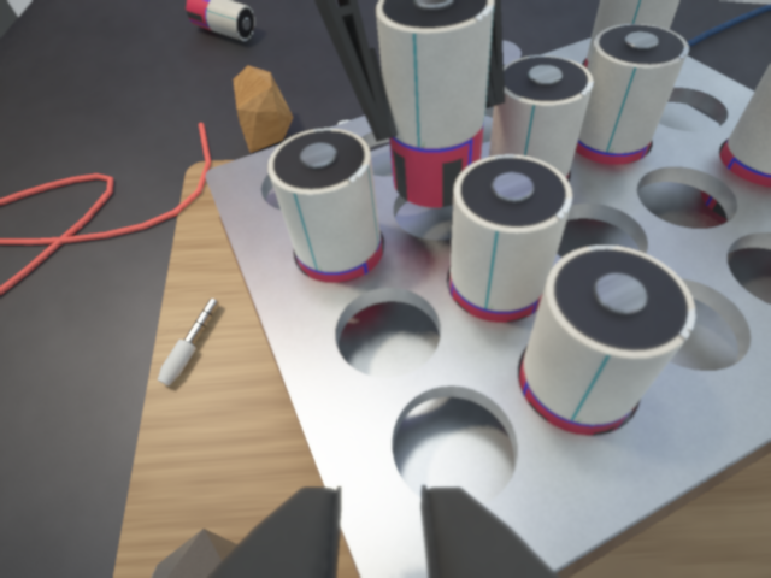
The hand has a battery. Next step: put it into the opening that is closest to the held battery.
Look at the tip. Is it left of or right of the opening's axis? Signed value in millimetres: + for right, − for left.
-0.4
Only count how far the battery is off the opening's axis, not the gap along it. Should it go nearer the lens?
Yes
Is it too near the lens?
No
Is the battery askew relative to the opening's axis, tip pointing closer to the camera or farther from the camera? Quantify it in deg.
0°
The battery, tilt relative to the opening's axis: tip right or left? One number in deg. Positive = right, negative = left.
1
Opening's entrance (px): [437, 207]
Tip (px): [435, 178]
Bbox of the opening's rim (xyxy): [393, 178, 481, 239]
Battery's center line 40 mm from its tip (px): [434, 47]
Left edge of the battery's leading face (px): [393, 179]
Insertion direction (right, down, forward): [0.08, 0.61, 0.79]
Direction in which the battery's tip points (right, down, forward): [0.09, 0.60, 0.79]
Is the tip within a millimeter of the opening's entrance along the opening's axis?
No
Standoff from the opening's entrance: 10.9 mm
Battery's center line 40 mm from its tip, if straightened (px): [436, 46]
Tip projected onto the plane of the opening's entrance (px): [435, 205]
